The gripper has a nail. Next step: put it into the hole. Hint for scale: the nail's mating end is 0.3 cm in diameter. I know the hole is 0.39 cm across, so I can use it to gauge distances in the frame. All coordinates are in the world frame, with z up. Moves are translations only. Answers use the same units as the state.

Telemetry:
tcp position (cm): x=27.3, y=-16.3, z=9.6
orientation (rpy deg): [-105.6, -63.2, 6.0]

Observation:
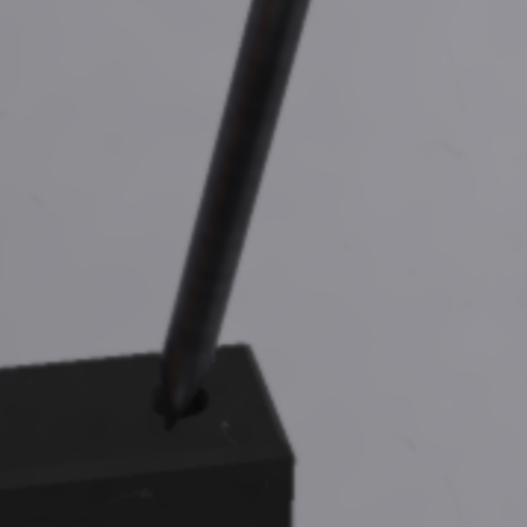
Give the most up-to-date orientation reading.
[-105.6, -63.2, 6.0]
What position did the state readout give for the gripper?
x=27.3, y=-16.3, z=9.6
